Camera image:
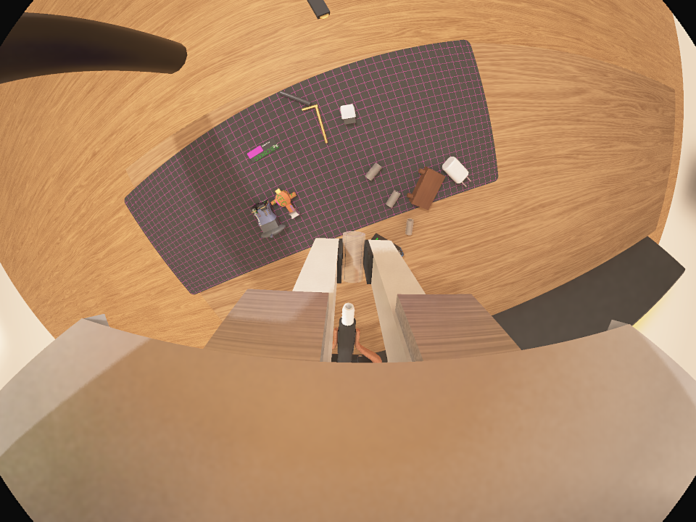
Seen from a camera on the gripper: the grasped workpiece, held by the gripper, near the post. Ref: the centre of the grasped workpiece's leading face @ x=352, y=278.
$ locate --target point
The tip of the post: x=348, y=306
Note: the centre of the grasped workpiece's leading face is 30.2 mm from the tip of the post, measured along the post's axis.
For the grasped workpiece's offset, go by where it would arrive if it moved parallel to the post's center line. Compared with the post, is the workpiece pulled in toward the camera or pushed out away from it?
Pulled in
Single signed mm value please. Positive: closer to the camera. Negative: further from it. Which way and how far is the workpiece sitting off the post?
4.8
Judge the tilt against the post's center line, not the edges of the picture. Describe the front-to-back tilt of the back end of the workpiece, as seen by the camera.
Leaning away from the camera
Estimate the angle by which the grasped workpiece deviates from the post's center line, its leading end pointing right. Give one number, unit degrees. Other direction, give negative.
2
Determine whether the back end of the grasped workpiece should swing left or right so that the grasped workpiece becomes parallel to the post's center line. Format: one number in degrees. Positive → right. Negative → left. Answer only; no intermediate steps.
2
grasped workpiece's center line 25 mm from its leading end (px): x=354, y=237
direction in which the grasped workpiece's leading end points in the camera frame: [-0.04, 0.94, 0.33]
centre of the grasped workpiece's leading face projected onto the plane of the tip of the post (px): x=349, y=311
